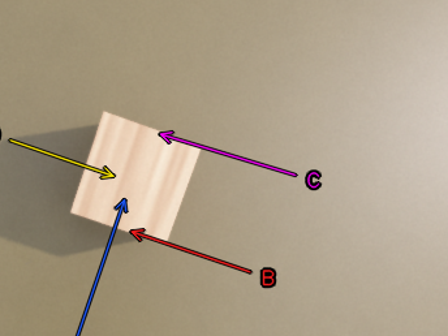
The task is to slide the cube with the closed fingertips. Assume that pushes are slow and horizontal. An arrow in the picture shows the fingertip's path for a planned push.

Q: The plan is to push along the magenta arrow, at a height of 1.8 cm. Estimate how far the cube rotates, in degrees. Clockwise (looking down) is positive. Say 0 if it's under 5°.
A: -34
